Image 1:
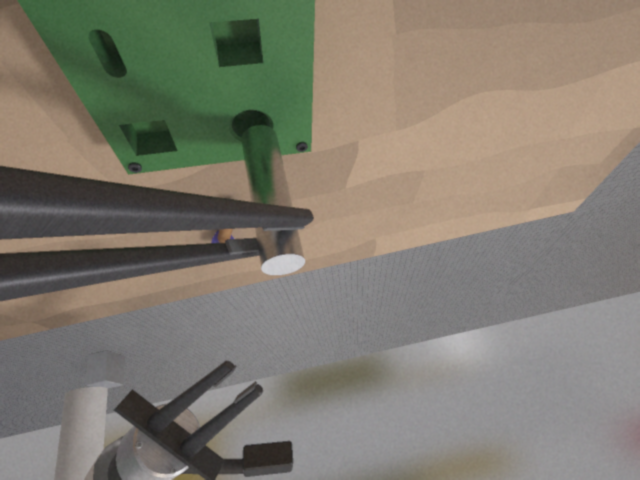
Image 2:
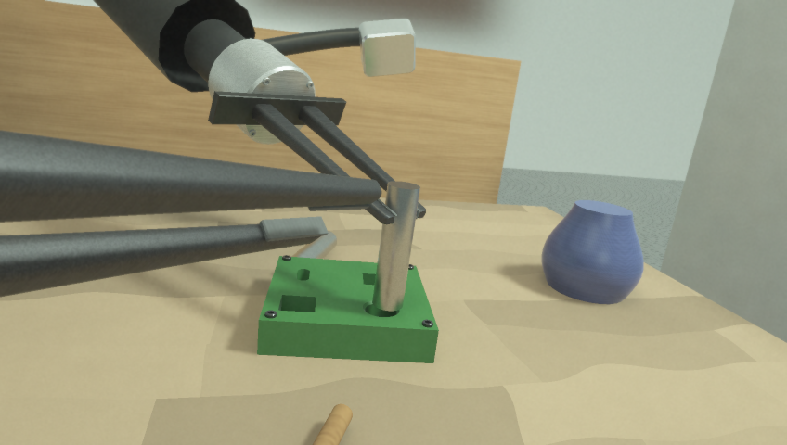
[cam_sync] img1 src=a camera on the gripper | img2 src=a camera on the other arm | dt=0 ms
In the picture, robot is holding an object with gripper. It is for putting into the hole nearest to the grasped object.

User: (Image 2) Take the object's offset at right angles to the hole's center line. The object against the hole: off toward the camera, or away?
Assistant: toward the camera
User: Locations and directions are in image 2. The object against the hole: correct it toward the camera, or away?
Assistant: away
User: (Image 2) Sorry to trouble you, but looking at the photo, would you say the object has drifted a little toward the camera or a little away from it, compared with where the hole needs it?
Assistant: toward
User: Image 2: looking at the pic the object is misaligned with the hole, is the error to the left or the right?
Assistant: to the right
